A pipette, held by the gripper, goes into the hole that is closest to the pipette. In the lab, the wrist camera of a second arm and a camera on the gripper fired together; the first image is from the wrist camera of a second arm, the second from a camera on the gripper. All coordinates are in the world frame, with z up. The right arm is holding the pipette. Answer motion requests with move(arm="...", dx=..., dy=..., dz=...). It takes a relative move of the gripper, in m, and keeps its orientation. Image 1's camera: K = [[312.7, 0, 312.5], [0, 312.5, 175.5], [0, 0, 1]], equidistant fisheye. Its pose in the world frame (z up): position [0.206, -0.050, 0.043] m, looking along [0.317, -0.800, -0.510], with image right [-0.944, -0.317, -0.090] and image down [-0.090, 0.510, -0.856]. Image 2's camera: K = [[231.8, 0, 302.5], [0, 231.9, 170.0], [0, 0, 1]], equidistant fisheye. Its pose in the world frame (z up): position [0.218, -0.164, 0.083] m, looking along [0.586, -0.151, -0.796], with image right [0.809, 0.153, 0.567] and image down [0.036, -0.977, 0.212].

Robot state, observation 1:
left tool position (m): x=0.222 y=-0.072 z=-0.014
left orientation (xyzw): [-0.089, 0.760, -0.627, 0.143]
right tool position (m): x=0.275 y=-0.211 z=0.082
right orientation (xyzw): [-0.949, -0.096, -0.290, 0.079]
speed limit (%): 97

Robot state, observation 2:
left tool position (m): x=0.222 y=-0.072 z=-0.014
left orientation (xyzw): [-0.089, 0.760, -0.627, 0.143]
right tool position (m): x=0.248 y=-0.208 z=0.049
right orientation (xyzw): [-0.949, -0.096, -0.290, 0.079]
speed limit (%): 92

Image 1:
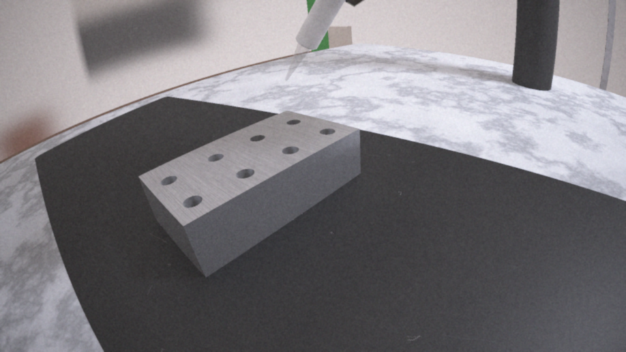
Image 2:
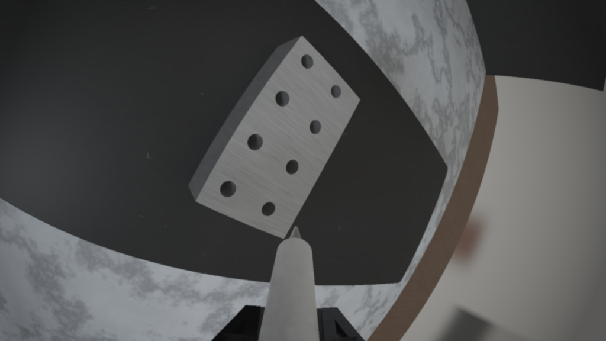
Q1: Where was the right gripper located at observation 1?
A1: x=0.275 y=-0.211 z=0.082

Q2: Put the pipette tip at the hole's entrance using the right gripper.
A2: move(arm="right", dx=-0.001, dy=0.000, dz=-0.025)
